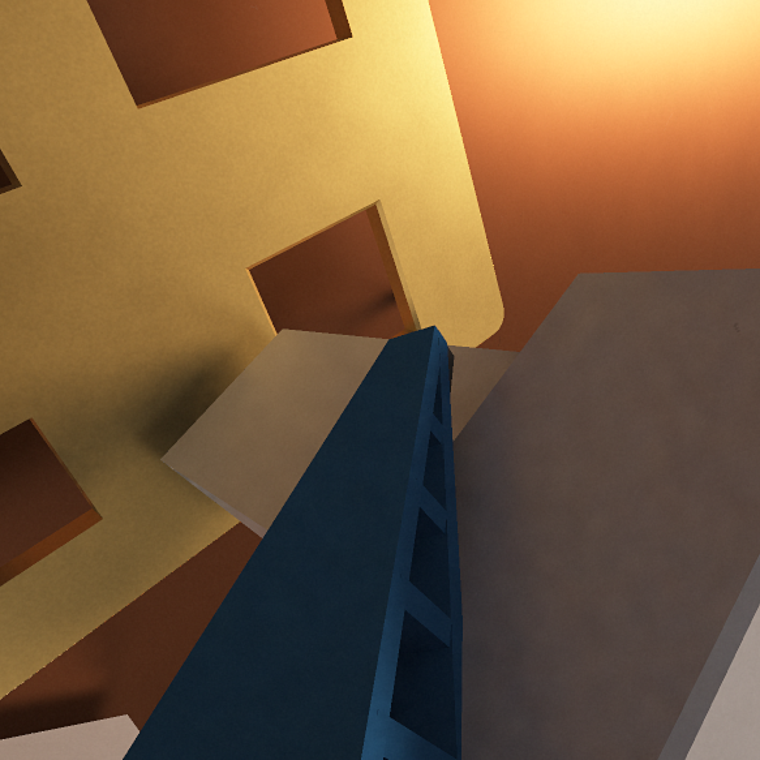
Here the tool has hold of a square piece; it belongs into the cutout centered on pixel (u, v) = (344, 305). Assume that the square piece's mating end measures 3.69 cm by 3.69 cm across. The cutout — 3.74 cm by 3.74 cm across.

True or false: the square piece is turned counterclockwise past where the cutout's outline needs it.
True
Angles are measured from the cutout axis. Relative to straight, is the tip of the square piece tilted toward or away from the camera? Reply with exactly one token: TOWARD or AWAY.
AWAY
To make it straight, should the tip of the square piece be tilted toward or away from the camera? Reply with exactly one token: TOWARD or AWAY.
TOWARD
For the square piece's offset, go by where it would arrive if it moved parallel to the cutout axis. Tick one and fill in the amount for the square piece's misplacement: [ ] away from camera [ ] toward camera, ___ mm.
Toward camera, 7.5 mm
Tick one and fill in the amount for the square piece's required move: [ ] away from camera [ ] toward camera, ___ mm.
Away from camera, 7.5 mm
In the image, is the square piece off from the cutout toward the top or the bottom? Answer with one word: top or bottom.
bottom
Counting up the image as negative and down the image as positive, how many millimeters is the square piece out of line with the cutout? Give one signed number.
+35.7 mm
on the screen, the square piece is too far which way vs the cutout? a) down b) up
a
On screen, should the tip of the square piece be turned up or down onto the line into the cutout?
up
